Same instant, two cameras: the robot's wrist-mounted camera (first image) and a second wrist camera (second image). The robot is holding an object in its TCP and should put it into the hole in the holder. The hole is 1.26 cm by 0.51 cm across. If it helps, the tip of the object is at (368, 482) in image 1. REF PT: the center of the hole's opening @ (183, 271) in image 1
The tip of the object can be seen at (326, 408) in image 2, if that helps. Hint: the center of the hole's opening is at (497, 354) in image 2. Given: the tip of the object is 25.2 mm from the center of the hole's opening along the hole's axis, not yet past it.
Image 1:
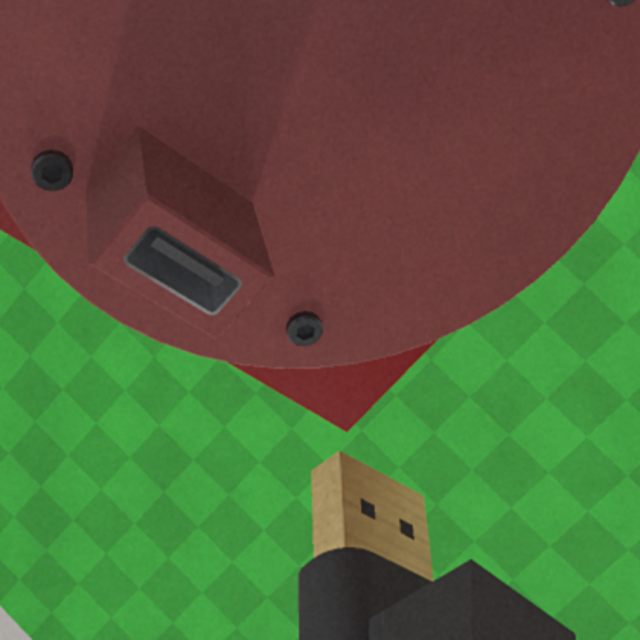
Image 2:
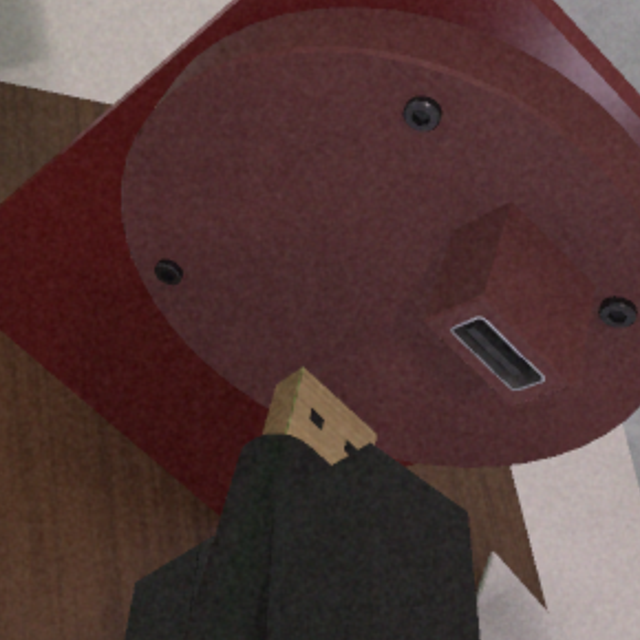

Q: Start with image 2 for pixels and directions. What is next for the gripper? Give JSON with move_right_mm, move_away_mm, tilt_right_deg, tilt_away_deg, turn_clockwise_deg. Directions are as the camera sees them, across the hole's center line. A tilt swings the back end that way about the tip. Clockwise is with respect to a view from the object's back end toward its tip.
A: {"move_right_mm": 17.1, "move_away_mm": 10.5, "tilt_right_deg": -8, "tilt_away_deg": 13, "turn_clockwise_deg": 1}

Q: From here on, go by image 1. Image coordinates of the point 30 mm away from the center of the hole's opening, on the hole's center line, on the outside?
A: (212, 438)

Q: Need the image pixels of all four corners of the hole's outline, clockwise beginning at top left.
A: (152, 227), (240, 282), (213, 313), (124, 260)

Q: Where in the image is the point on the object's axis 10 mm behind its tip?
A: (374, 567)

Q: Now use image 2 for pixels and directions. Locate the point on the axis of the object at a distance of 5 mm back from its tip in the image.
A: (320, 439)

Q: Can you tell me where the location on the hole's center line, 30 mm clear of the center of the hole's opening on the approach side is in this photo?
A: (444, 550)

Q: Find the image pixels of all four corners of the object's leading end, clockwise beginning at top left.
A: (275, 384), (303, 365), (378, 433), (349, 451)

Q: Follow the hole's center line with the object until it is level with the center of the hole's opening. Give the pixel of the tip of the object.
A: (387, 258)

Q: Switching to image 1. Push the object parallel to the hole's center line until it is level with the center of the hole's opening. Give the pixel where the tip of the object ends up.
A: (321, 344)

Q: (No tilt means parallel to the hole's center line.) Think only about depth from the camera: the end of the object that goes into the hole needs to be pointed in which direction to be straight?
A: Away from the camera

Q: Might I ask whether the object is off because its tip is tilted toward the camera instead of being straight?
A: Yes
